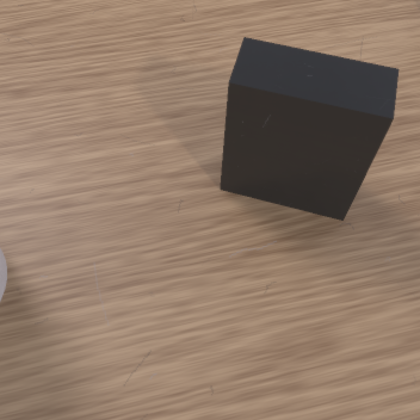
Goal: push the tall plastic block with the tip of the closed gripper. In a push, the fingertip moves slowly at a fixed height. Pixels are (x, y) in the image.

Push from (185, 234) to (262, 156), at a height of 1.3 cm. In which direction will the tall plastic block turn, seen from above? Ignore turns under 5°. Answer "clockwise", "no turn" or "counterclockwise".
clockwise
